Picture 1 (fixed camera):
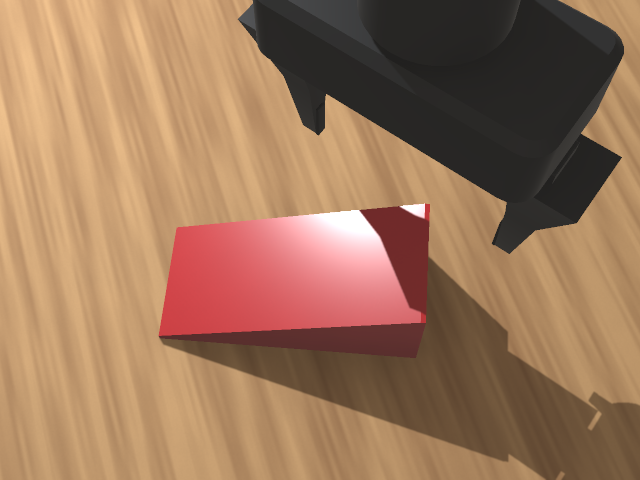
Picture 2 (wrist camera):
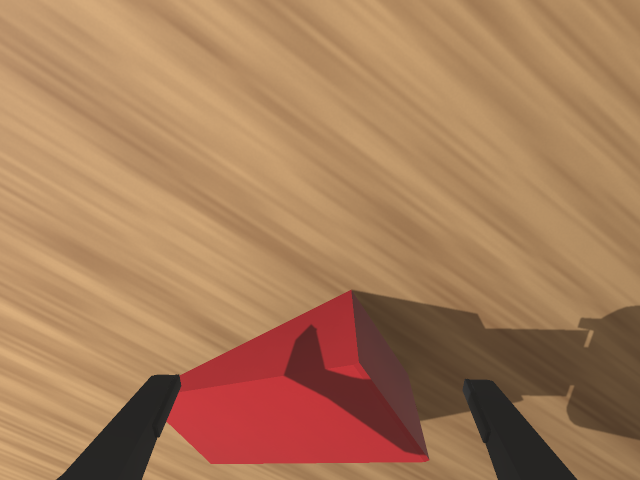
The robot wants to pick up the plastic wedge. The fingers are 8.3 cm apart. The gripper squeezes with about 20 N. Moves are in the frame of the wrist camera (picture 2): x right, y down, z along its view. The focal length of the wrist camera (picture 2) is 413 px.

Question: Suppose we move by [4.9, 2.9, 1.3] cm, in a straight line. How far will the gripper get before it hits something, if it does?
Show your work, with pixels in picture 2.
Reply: Path of the gripper's tip: [321, 381] to [471, 457]
Height above the table: 4.8 cm to 4.8 cm
Nothing is in the way.
Answer: All the way

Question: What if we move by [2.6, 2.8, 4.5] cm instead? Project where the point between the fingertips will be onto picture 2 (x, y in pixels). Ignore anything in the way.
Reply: [384, 413]

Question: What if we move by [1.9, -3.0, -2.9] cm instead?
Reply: [408, 294]

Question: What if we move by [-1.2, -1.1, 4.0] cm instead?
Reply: [290, 317]

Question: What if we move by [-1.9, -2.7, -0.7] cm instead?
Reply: [253, 293]
